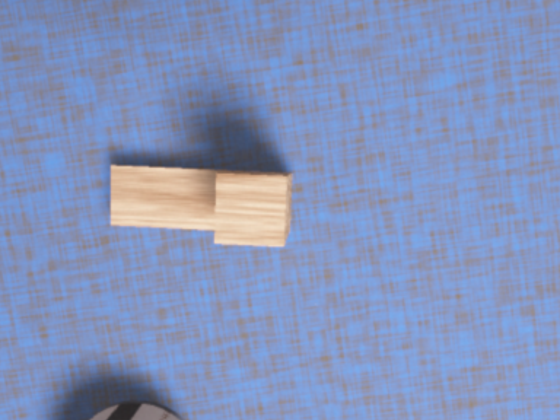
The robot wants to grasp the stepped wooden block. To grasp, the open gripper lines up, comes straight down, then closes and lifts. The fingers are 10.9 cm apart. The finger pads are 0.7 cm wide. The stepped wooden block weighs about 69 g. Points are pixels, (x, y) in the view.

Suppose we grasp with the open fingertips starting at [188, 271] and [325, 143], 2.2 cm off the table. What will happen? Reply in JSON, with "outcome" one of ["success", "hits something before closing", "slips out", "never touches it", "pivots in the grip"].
{"outcome": "success"}
